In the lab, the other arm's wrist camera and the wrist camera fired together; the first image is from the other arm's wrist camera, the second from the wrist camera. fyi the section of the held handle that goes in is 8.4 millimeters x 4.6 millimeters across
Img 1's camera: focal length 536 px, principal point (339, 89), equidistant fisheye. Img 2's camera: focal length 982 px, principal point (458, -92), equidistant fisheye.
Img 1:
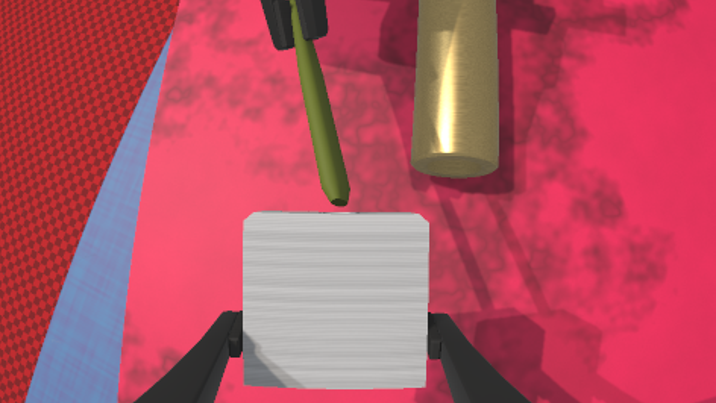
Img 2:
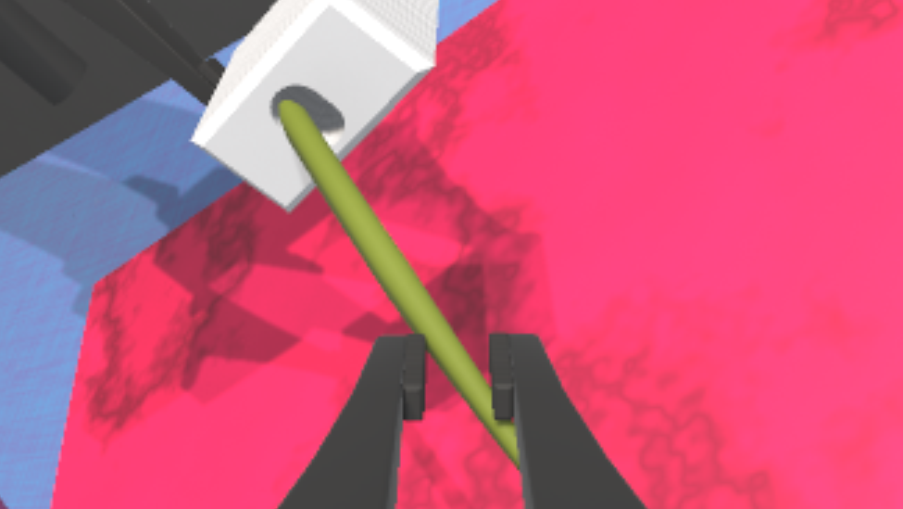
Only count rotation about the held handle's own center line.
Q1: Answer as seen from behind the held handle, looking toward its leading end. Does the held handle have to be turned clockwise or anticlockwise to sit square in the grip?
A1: Clockwise
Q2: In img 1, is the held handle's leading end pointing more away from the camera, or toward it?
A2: Toward
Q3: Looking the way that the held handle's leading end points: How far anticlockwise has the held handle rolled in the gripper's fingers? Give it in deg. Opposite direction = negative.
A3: 9
